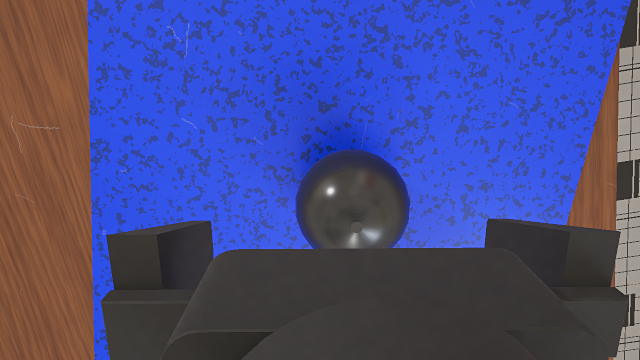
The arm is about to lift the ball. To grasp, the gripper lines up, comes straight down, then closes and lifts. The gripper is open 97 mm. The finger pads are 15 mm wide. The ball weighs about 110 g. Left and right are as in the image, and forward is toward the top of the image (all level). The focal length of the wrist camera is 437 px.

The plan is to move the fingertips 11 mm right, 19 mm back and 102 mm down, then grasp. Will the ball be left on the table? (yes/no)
no

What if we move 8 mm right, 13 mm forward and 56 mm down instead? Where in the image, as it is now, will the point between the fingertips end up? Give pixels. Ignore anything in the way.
(359, 165)

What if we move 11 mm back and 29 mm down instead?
(342, 235)

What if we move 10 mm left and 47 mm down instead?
(320, 197)
